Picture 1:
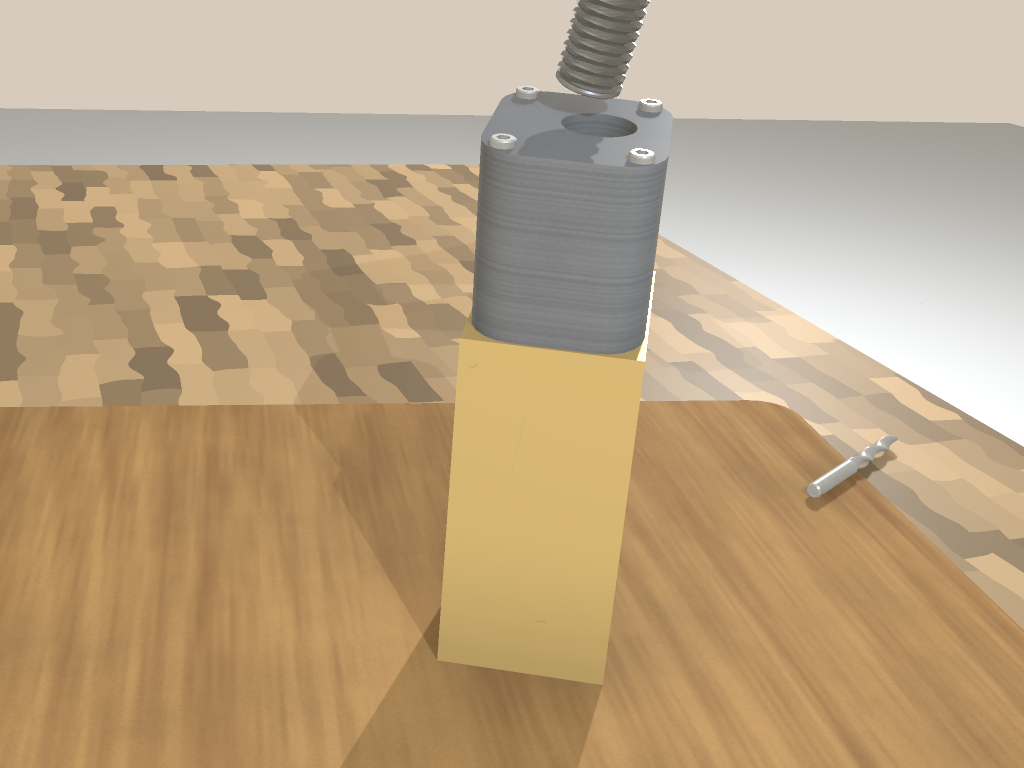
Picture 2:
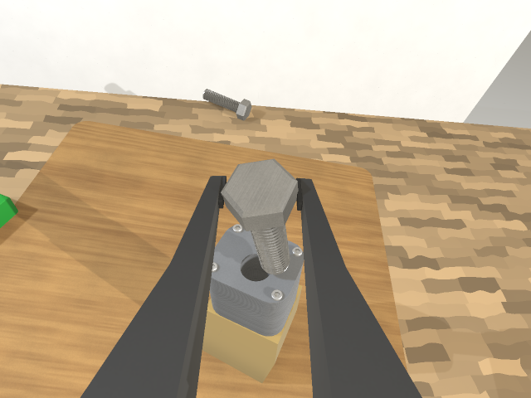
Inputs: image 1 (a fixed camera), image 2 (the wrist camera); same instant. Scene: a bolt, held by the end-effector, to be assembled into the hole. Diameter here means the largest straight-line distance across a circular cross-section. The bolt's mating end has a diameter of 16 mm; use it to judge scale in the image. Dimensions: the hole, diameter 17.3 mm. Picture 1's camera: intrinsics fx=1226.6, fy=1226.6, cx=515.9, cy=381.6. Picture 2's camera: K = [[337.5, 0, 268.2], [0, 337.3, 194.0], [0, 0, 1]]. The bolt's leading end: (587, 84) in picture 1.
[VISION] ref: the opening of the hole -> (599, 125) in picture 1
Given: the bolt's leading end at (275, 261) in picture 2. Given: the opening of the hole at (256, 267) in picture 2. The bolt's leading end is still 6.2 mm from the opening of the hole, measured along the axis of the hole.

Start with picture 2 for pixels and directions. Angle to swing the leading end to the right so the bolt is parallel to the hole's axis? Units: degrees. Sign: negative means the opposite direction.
-8

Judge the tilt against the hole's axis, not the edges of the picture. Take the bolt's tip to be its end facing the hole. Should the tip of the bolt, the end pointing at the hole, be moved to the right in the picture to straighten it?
No

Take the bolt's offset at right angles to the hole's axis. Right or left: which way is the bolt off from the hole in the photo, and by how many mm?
Right, 10.0 mm

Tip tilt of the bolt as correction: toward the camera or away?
As correction, the tip should be tilted 9° toward the camera.
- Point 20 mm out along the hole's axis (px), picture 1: (608, 34)
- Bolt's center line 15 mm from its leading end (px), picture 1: (606, 22)
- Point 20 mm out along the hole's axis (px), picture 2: (256, 245)
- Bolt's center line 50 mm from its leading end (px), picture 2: (264, 211)
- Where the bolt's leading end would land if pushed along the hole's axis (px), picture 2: (274, 267)
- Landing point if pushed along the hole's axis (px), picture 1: (585, 111)

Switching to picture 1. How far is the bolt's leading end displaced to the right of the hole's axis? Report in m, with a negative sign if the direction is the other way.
-0.0035

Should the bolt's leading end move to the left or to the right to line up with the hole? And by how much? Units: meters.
Right, 0.0035 m
